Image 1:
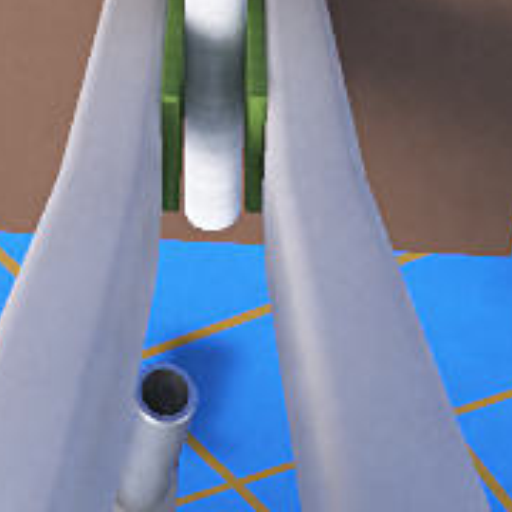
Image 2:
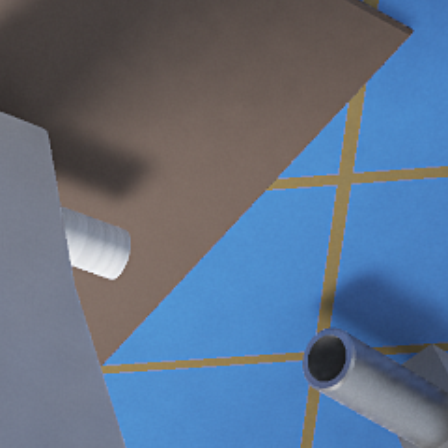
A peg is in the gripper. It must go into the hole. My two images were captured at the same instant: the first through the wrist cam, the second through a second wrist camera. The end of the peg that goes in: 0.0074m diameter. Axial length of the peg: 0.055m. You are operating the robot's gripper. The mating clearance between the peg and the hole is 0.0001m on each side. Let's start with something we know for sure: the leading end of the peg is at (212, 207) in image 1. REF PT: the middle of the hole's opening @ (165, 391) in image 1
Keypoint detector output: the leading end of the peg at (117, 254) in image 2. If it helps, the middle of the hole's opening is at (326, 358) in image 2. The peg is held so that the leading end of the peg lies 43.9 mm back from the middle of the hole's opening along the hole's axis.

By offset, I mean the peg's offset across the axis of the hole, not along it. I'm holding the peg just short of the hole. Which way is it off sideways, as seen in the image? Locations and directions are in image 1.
Left.
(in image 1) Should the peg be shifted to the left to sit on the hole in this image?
No
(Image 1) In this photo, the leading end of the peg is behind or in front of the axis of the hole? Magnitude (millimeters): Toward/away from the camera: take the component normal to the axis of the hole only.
2 mm in front
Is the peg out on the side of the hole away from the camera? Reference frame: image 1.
No
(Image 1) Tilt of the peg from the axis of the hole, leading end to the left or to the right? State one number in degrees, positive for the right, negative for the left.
11
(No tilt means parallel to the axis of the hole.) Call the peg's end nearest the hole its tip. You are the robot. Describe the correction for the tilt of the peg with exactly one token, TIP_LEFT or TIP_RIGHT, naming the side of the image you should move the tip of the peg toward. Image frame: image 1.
TIP_LEFT
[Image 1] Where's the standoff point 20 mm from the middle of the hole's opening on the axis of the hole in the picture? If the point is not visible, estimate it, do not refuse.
(189, 310)
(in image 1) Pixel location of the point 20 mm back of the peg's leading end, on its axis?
(214, 95)
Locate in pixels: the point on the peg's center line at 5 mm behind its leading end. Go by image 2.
(87, 243)
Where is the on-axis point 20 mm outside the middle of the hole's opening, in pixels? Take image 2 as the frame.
(238, 307)
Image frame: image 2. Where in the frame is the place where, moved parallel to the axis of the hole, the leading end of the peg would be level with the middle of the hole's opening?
(323, 371)
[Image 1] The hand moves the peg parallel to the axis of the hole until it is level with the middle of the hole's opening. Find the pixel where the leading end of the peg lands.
(155, 400)
